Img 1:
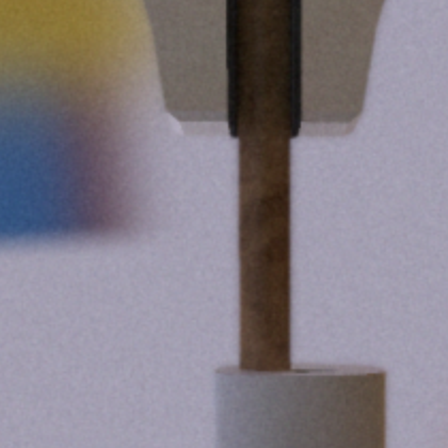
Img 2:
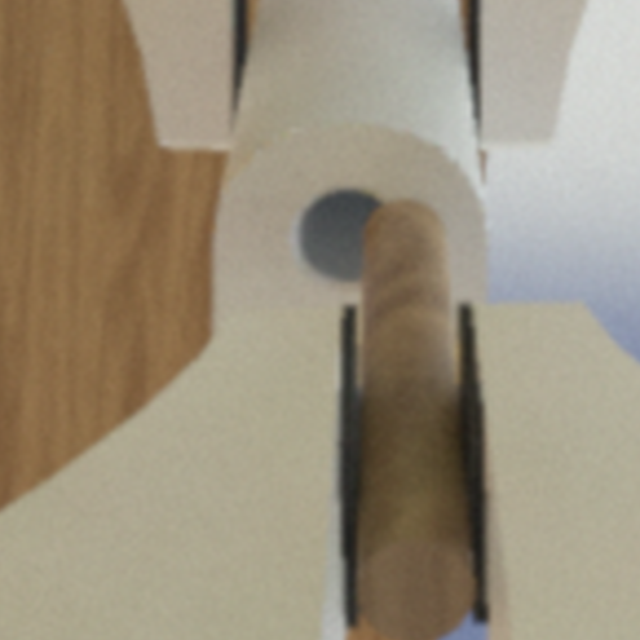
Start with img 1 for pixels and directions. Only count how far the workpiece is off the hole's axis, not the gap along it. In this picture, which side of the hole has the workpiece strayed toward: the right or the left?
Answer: It has strayed toward the left.
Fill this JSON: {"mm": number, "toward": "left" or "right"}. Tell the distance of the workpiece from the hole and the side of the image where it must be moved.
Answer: {"mm": 3.6, "toward": "right"}
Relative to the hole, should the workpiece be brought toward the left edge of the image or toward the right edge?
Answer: It should be brought toward the right edge.
